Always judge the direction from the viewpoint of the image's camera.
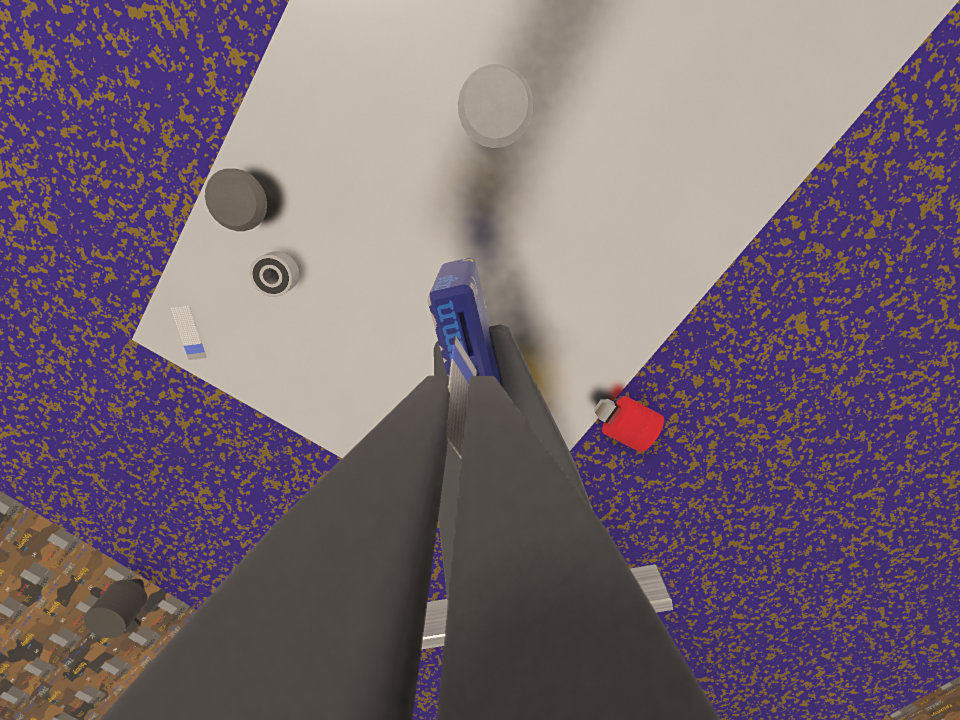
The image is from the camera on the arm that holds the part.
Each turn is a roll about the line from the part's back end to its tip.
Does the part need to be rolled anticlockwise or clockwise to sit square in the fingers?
clockwise
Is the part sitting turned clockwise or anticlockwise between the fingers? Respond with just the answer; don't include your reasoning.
anticlockwise
